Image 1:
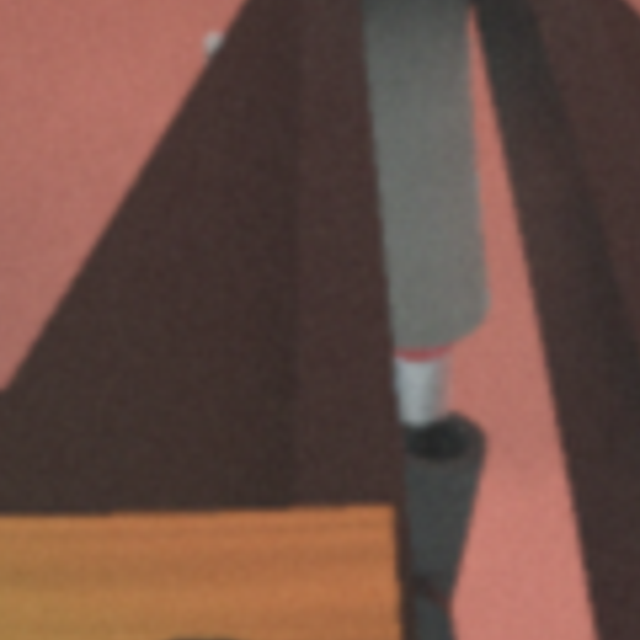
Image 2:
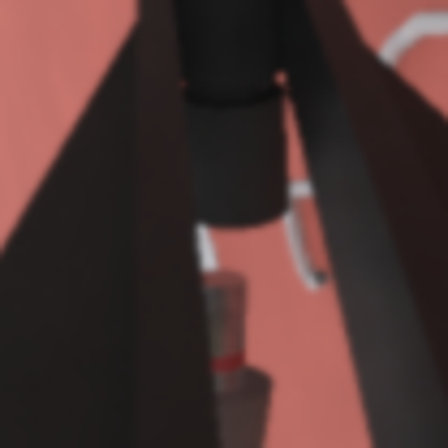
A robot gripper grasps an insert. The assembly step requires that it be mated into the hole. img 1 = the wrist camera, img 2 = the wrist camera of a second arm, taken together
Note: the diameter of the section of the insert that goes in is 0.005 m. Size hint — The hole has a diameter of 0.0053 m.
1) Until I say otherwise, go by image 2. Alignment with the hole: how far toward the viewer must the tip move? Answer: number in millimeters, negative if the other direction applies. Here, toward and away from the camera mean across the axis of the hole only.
-2.1
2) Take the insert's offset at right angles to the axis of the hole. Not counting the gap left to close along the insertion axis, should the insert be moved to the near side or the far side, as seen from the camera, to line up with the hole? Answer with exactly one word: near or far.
far
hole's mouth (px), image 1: (433, 438)
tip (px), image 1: (418, 400)
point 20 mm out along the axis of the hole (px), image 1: (476, 201)
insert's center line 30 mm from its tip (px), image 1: (411, 26)
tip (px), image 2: (215, 277)
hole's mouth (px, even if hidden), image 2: (238, 208)
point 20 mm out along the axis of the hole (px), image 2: (249, 422)
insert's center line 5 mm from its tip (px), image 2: (214, 337)
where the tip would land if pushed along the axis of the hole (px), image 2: (212, 221)
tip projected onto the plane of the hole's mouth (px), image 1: (408, 455)
